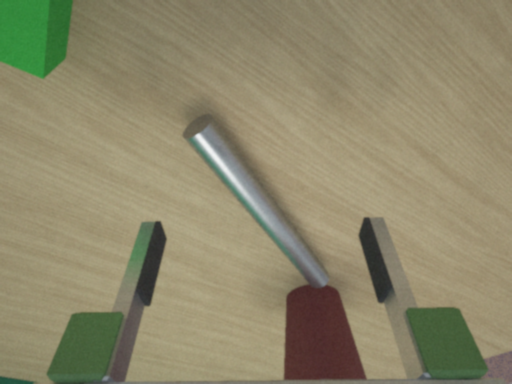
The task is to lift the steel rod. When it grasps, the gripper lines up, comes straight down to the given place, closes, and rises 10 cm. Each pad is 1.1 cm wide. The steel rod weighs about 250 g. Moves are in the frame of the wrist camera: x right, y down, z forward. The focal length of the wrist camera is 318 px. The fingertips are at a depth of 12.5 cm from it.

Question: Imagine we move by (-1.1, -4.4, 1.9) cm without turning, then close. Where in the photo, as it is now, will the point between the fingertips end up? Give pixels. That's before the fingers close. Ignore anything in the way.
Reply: (237, 125)

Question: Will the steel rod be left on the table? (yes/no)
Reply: yes

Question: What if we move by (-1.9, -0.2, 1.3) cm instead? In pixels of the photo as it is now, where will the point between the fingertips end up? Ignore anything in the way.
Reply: (218, 220)

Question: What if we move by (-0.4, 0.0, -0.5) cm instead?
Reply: (251, 229)

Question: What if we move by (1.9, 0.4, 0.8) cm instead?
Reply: (307, 235)

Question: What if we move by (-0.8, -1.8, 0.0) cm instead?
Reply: (240, 180)

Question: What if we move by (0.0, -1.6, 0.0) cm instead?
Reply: (261, 187)

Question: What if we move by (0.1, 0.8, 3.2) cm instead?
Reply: (262, 236)

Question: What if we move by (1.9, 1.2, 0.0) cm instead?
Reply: (309, 258)

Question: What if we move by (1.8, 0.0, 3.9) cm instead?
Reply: (294, 219)
